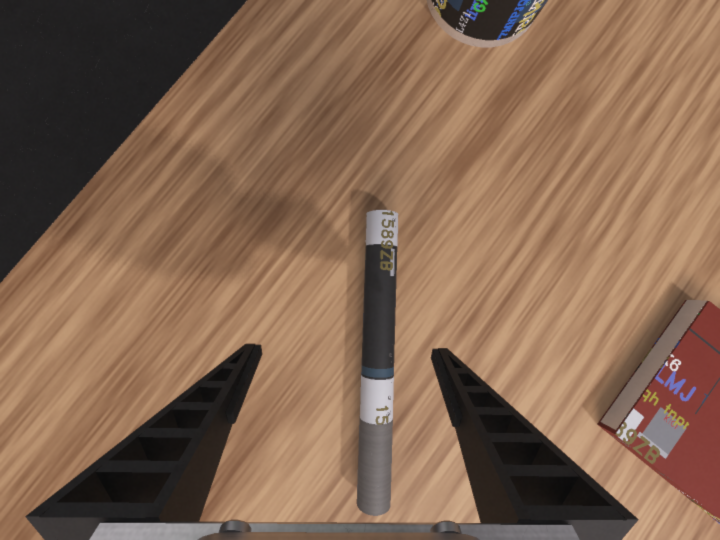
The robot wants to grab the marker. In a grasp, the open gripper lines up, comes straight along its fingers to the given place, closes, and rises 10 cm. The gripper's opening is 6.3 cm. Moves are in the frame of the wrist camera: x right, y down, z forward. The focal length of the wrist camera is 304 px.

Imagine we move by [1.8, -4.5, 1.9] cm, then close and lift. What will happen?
The fingers miss it, and close on air.
